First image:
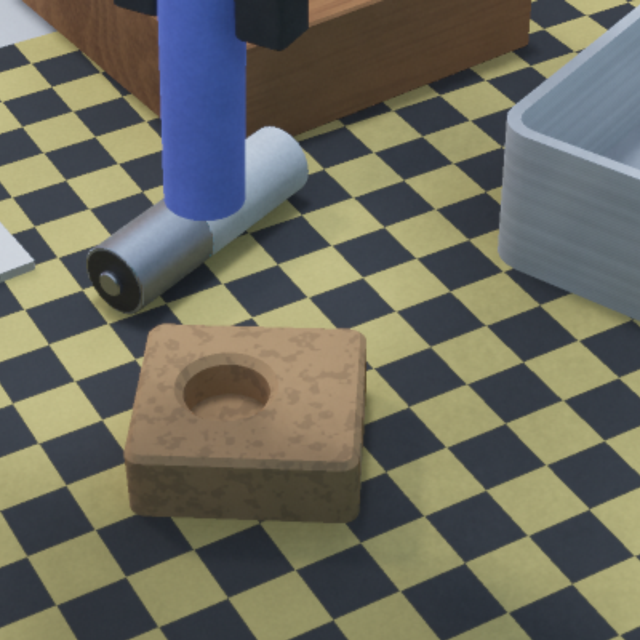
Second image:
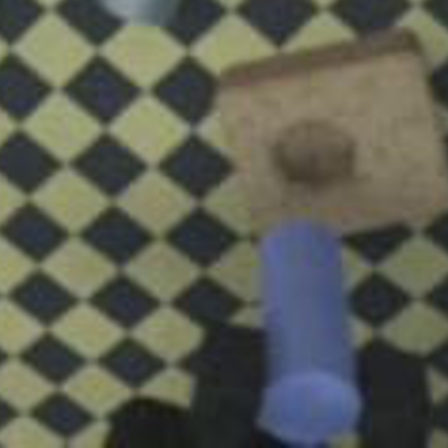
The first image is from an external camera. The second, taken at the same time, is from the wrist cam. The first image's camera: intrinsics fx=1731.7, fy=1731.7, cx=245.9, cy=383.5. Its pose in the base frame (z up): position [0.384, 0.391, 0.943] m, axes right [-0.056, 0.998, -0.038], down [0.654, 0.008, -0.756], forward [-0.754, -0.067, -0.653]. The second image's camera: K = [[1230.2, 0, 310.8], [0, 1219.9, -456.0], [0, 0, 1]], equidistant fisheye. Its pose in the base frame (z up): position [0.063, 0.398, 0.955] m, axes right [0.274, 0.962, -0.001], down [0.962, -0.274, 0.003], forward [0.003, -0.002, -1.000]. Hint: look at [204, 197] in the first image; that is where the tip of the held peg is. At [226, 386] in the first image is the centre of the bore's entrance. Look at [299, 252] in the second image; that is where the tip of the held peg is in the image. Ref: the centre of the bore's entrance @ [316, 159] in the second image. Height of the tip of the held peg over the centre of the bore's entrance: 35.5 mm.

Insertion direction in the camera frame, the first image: [0.04, 0.76, 0.65]
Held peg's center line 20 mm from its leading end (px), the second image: [304, 326]
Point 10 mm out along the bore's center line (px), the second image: [317, 186]
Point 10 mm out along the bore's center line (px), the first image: [223, 339]
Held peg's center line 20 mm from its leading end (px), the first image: [203, 83]
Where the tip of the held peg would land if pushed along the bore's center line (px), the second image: [301, 147]

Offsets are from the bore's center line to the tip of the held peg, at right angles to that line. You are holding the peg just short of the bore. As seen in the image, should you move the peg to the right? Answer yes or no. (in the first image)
Yes

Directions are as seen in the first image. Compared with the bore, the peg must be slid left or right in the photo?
Right
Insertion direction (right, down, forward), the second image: [0.00, 0.00, 1.00]

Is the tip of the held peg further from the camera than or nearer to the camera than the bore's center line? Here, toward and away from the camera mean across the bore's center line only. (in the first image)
Further

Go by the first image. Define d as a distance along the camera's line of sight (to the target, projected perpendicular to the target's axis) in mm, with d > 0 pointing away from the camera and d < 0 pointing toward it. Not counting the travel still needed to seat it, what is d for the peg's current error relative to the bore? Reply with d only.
3

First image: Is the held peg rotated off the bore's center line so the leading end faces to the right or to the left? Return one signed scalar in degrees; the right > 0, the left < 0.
-2.4

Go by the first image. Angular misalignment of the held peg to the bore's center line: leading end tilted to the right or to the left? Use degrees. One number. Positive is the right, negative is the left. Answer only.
-2.4
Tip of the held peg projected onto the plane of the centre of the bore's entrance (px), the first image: [216, 373]
